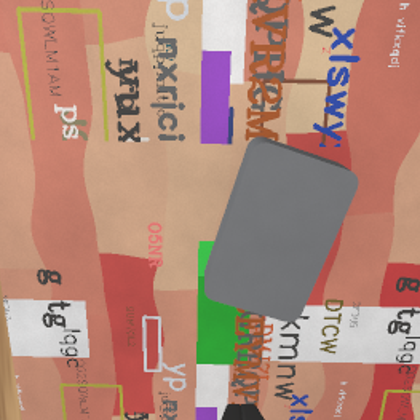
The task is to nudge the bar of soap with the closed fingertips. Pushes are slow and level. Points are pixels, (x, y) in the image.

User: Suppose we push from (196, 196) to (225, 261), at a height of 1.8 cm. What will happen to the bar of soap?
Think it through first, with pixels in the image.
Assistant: In the image, it goes mostly down.
The center of mass is at (275, 232). Projected to the push's height, it's at (276, 236).
The push's line passes left of the center of mass.
Pushing down, left of the center of mass, turns it counterclockwise.
Answer: It slides, and turns counterclockwise by about 15° (seen from above).
